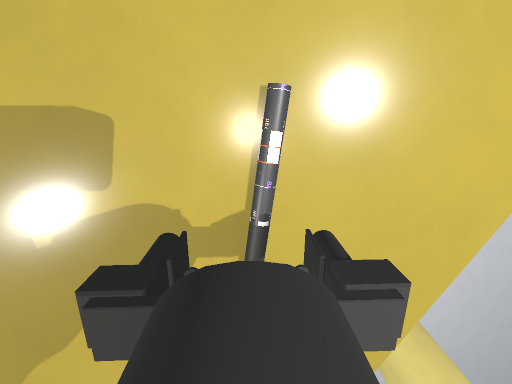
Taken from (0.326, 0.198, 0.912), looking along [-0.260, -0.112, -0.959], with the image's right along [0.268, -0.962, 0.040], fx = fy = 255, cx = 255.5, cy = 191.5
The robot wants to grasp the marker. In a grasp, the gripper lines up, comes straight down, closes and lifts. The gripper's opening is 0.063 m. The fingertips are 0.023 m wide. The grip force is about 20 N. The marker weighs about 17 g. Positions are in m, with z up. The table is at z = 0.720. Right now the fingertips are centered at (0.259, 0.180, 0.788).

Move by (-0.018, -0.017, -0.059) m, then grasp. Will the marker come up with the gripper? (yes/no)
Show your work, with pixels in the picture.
Open fingertips: (221, 236) and (300, 235)
Their height above the table: 0.008 m
Way in: clear.
The fingers overlap it by 0.008 m from their tips.
Width at the pads: 0.017 m
Once gripped, the pads press on it about 5° from head-on.
Weight: about 17 g
Center of mass: (265, 185), 0.041 m horizontally from the middle of where it's gripped
The pads can hold that.
Answer: yes

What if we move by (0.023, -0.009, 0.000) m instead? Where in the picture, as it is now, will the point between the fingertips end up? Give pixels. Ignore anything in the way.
(275, 214)

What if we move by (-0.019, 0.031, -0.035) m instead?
(195, 238)
